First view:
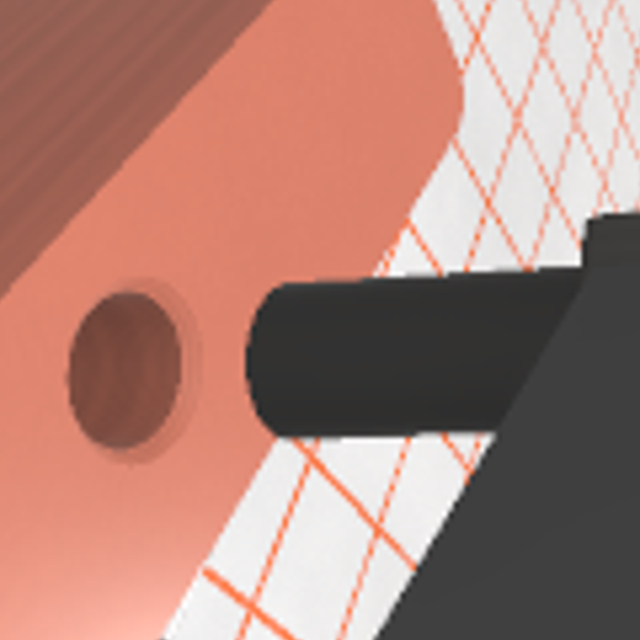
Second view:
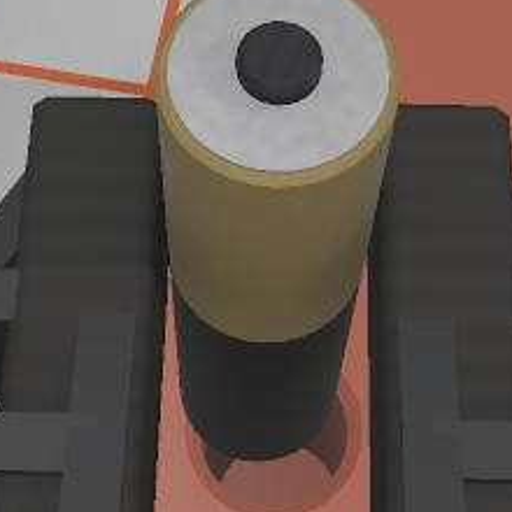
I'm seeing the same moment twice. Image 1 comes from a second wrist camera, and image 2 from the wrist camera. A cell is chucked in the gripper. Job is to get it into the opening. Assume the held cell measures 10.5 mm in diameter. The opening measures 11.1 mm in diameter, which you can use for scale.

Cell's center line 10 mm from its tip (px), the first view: (425, 354)
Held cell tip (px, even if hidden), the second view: (258, 385)

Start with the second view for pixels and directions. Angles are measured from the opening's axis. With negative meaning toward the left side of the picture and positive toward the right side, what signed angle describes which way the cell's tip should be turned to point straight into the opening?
+2.2°
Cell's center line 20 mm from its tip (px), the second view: (265, 276)

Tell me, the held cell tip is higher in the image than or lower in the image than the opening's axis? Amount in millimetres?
0.1 mm higher
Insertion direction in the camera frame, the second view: [-0.01, 0.45, 0.89]
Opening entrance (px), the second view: (273, 428)
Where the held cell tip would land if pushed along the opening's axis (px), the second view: (261, 426)

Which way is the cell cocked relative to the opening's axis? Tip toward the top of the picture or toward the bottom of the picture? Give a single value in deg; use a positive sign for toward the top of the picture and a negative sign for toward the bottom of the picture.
-3.0

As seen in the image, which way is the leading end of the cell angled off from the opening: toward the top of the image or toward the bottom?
bottom
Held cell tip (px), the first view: (286, 361)
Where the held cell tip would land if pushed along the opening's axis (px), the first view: (132, 363)
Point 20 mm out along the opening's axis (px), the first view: (397, 367)
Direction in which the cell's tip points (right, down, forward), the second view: [-0.05, 0.50, 0.87]
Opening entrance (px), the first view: (140, 369)
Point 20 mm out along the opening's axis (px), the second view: (270, 355)

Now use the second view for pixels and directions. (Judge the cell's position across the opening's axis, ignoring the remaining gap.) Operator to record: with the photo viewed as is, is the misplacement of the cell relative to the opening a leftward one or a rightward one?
Leftward
